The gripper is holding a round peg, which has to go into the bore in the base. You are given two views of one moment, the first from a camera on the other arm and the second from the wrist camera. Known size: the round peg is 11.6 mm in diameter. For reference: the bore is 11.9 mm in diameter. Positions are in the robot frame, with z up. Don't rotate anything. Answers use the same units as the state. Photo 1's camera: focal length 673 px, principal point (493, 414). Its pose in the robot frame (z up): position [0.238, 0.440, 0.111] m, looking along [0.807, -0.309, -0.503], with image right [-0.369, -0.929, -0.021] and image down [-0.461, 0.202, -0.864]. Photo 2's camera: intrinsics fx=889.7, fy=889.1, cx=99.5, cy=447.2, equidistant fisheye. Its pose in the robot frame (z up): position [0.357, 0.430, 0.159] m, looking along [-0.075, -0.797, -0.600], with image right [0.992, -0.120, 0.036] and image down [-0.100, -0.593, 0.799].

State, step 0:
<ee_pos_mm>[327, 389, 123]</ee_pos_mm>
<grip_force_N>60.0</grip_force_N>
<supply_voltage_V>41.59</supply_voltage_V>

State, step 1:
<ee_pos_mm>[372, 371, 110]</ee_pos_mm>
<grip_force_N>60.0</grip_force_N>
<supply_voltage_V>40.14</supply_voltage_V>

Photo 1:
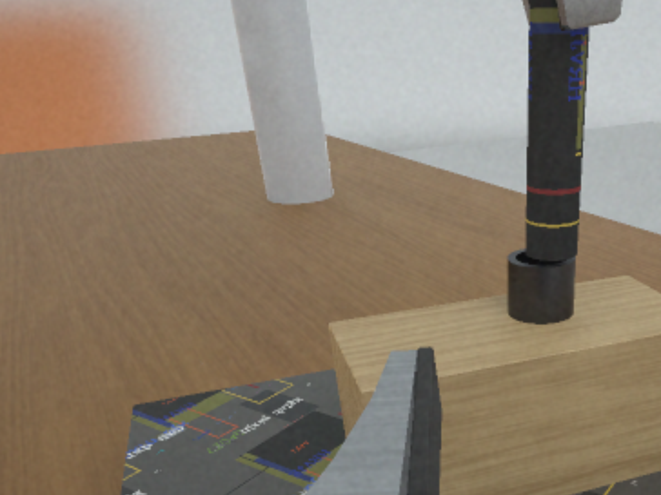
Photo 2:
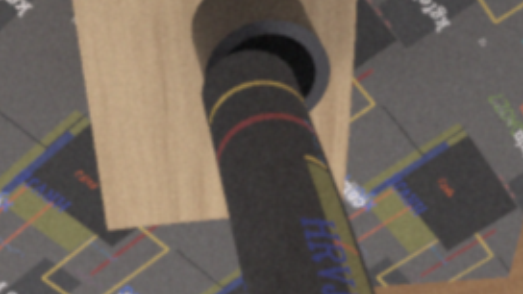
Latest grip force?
60.0 N
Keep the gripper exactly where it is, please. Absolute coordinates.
[372, 371, 110]
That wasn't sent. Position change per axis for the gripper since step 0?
[45, -18, -13]
